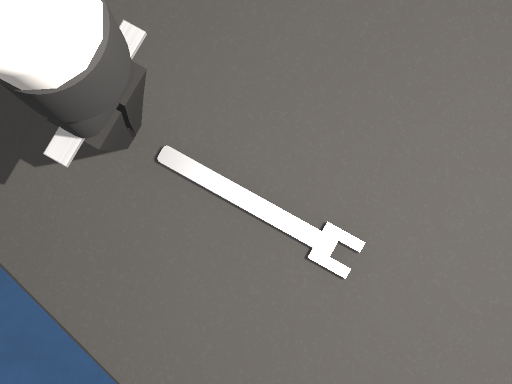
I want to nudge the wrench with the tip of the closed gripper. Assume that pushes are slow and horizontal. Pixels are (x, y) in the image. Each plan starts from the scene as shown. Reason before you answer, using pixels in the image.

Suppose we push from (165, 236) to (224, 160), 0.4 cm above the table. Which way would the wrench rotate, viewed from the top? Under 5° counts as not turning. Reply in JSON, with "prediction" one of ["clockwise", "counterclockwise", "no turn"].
Center of mass: (266, 211)
Looking along the push, its line passes 4.6 cm left of the center of mass.
Pushing on the left turns it clockwise.
Answer: {"prediction": "clockwise"}

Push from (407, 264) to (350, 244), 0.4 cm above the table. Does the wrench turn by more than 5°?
Center of mass: (266, 211)
Looking along the push, its line passes 0.3 cm left of the center of mass.
That leaves almost no lever to turn it.
Answer: No
